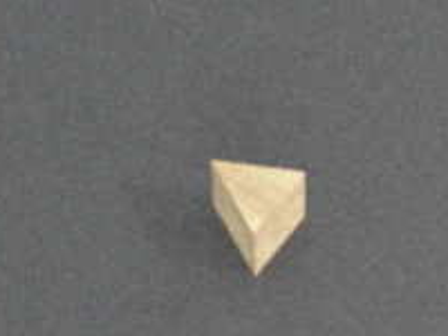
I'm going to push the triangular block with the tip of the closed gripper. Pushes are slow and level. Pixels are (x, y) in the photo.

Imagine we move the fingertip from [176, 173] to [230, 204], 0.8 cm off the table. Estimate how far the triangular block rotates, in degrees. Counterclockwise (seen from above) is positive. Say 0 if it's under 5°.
0
